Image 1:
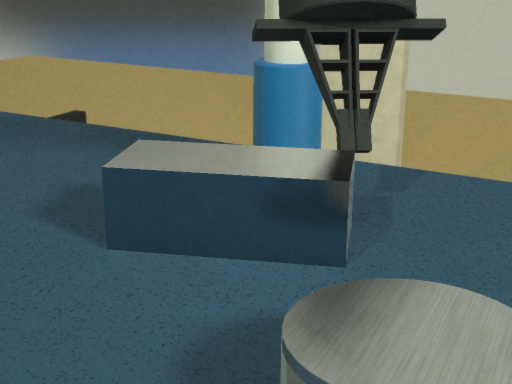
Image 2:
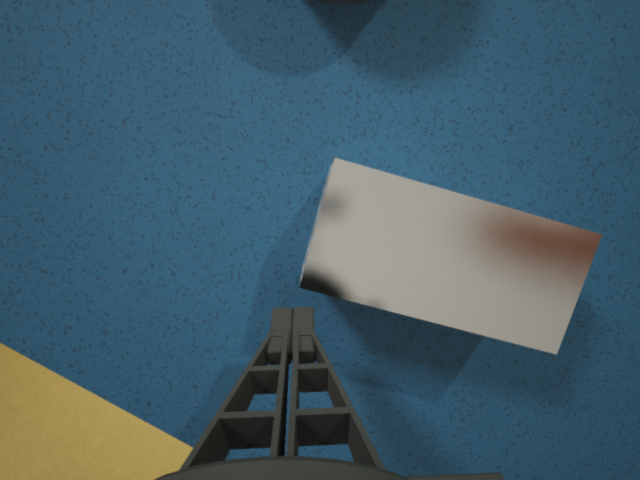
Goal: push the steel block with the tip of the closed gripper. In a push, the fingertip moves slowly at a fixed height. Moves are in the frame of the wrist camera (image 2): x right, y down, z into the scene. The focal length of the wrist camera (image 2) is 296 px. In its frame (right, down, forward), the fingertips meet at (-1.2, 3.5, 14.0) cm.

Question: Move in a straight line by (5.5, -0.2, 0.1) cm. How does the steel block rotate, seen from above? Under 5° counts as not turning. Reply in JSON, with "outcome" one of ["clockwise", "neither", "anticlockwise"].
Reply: {"outcome": "neither"}

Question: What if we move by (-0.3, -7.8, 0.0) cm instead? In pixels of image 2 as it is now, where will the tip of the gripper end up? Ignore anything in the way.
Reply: (288, 147)

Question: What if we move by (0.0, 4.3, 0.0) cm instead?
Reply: (293, 404)

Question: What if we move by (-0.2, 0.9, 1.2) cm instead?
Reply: (292, 325)

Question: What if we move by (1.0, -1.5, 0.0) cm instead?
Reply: (314, 280)

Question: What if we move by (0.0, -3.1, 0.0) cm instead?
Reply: (293, 247)

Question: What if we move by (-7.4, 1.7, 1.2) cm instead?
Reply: (152, 340)

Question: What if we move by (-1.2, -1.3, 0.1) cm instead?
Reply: (268, 285)
